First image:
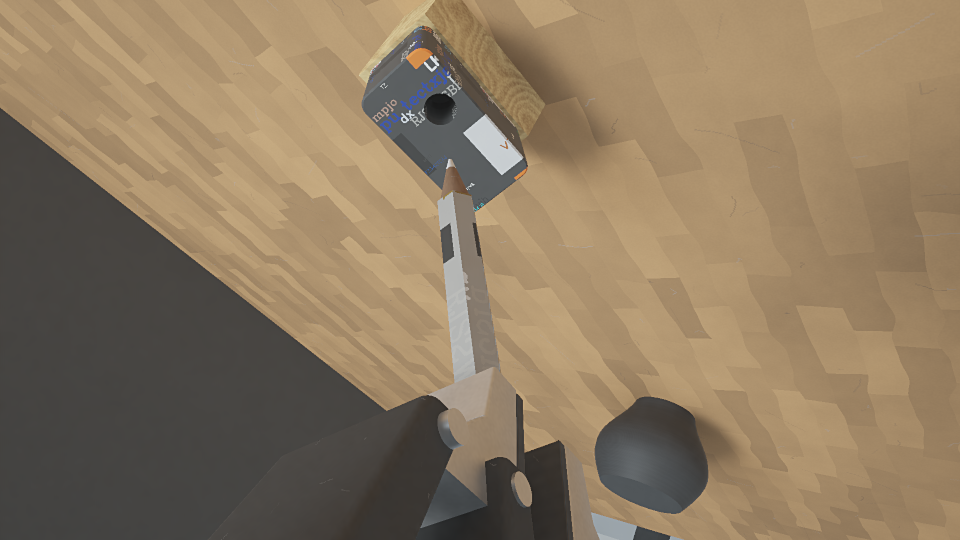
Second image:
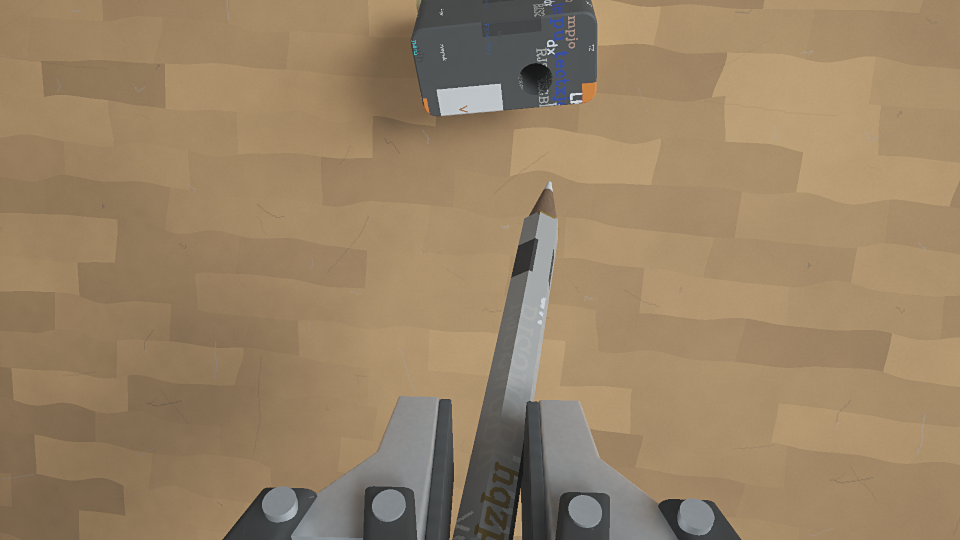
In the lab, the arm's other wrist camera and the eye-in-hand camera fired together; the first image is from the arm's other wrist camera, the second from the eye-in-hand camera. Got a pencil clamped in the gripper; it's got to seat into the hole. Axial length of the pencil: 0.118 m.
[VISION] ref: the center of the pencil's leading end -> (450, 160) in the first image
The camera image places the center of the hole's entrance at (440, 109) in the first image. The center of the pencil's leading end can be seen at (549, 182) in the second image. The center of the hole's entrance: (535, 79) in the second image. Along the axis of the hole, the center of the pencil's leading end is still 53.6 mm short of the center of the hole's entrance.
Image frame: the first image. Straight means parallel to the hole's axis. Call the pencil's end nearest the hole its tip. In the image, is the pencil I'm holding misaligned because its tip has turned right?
No
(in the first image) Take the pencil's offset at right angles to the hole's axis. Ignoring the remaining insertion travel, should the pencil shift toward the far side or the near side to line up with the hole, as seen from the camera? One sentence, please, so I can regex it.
It should shift toward the far side.
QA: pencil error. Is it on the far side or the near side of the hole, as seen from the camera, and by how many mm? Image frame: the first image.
Near side, 5 mm
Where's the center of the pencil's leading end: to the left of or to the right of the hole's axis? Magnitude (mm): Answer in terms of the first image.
3 mm right
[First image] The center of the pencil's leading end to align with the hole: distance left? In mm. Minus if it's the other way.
3
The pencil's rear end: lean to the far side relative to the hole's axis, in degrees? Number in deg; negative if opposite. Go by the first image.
8.9
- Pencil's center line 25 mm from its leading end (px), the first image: (457, 216)
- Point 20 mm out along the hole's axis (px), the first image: (440, 130)
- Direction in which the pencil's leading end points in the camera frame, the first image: [-0.11, -0.68, 0.72]
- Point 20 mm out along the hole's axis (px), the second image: (537, 108)
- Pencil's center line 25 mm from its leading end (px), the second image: (539, 236)
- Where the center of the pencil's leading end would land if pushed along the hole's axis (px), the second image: (541, 92)
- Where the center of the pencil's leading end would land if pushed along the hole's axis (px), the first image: (447, 96)
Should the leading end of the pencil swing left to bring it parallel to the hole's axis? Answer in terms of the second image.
Yes
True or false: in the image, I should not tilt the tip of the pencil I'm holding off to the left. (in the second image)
False
